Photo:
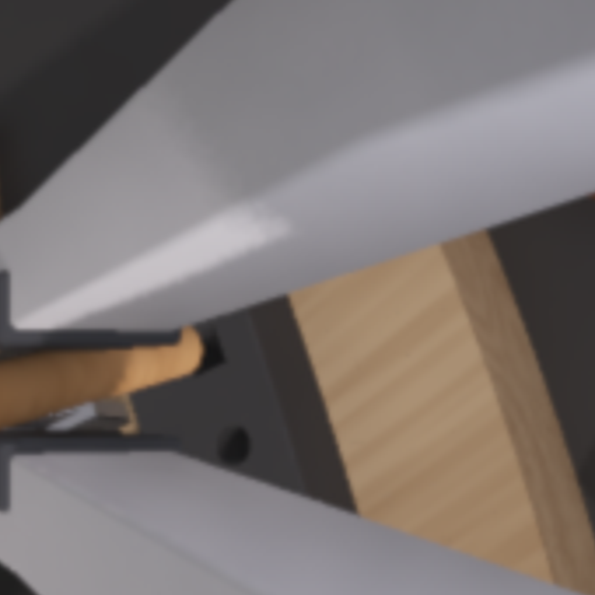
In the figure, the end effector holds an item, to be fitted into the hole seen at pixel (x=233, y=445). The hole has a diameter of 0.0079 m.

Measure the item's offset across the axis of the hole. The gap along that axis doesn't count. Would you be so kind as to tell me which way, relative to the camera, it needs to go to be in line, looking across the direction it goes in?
Away from the camera
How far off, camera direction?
22.9 mm too close to the camera.
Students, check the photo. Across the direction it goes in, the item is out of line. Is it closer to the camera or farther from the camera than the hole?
Closer
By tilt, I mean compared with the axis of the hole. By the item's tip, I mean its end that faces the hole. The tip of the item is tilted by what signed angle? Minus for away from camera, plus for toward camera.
-3°
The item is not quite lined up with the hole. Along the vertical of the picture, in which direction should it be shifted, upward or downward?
Downward
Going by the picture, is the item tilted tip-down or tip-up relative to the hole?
tip-up
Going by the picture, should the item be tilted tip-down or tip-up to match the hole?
tip-down
